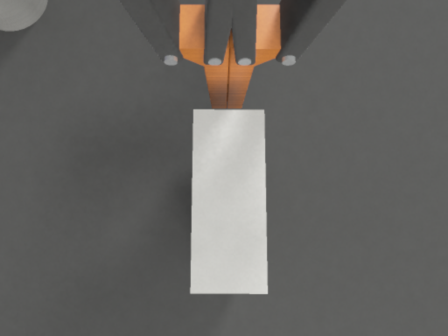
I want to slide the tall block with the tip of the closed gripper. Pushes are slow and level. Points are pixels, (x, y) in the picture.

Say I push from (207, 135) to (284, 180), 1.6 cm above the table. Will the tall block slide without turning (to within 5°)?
No.
